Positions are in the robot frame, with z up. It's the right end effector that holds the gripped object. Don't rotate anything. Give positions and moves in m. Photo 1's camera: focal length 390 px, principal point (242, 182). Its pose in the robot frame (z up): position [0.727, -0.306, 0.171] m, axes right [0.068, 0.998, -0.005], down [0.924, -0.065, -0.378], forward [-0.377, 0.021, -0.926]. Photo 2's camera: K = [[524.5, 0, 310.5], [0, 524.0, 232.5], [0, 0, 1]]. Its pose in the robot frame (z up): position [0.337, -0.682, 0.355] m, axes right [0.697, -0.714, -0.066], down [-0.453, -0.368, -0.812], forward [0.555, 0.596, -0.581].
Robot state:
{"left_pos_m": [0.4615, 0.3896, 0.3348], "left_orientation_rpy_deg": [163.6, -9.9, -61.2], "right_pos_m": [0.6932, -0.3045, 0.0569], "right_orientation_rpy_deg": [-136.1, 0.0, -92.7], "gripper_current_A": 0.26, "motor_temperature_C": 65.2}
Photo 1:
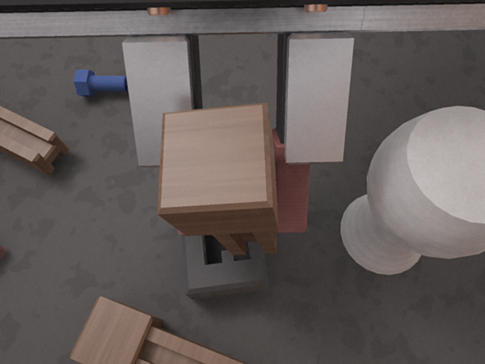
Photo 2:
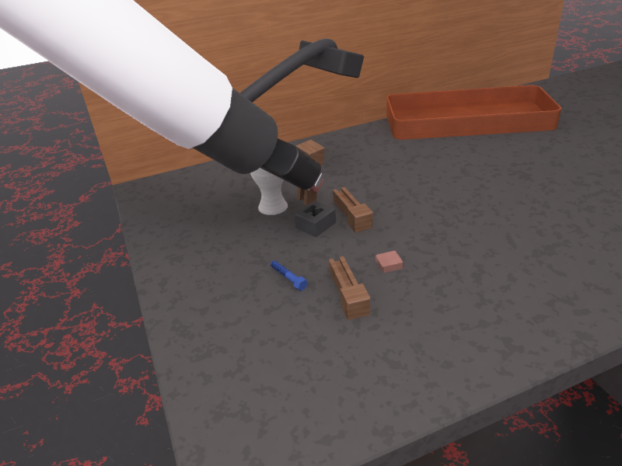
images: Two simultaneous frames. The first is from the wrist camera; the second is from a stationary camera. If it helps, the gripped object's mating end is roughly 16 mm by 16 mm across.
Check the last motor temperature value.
65.2 C

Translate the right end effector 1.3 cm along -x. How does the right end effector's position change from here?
[-0.0130, 0.0000, 0.0000]

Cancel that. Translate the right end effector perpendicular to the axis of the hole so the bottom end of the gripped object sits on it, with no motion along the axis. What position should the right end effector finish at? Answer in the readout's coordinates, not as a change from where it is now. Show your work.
Now at [0.6932, -0.3045, 0.0569]
Move by [-0.0008, -0.0112, 0.0000]
x: 0.6932 - 0.0008 = 0.6924
y: -0.3045 - 0.0112 = -0.3157
z: 0.0569 + 0.0000 = 0.0569
Final answer: [0.6924, -0.3157, 0.0569]
